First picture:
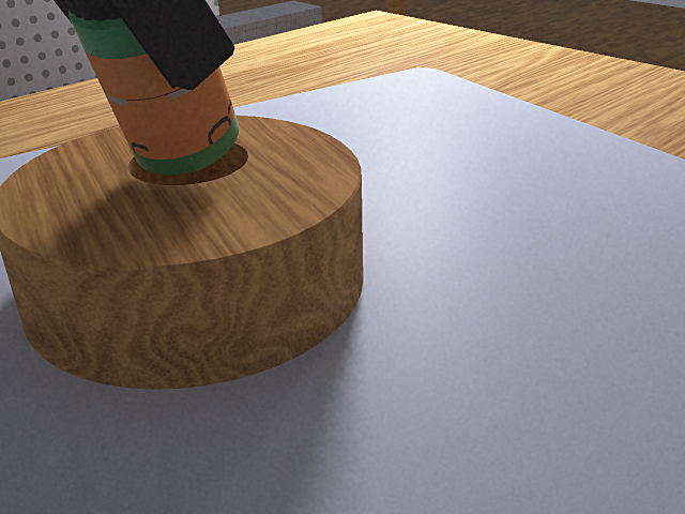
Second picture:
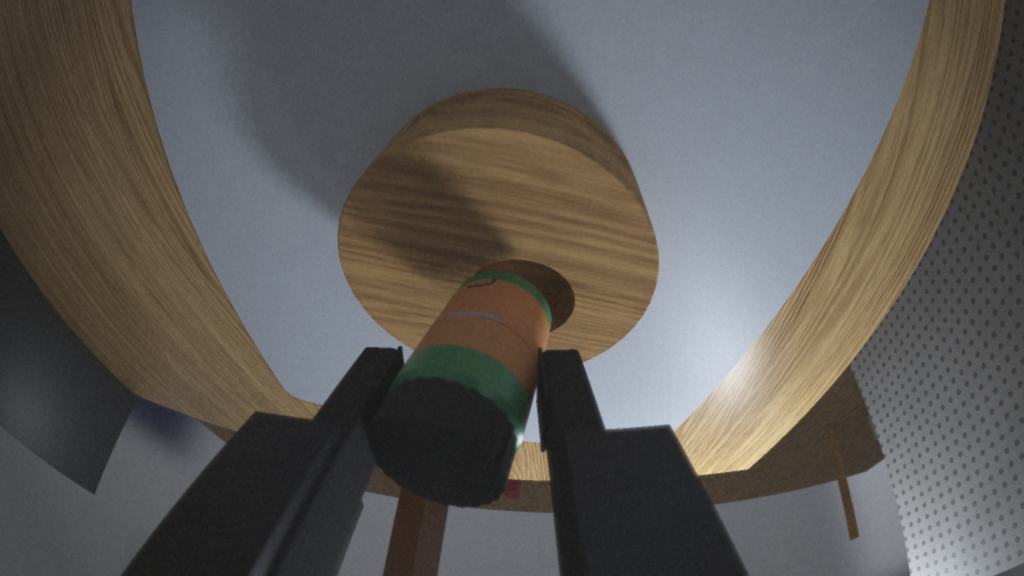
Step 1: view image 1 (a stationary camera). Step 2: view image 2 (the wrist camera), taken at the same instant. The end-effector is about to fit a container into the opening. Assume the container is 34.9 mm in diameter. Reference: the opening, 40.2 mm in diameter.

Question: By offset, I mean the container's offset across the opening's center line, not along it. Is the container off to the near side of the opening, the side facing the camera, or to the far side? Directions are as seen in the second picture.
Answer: near

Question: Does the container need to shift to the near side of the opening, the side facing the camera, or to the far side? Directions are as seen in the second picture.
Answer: far

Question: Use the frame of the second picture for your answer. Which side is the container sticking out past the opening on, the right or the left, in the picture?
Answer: left

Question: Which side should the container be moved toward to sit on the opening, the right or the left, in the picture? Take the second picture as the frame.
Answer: right

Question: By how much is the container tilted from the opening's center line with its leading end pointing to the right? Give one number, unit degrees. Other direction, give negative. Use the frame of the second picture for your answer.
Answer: +9

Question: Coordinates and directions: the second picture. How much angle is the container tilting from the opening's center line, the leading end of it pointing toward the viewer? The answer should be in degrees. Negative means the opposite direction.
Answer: -16
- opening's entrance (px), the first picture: (188, 160)
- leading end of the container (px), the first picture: (188, 144)
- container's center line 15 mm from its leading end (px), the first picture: (173, 106)
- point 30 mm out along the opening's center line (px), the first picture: (176, 72)
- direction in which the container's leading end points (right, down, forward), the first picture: [0.17, 0.68, 0.71]
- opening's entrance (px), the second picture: (519, 302)
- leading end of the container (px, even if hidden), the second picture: (502, 313)
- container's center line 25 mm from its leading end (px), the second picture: (482, 357)
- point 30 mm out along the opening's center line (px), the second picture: (512, 371)
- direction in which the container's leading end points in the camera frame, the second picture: [0.21, -0.46, 0.86]
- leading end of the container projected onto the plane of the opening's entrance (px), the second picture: (504, 297)
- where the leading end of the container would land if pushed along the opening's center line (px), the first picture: (191, 166)
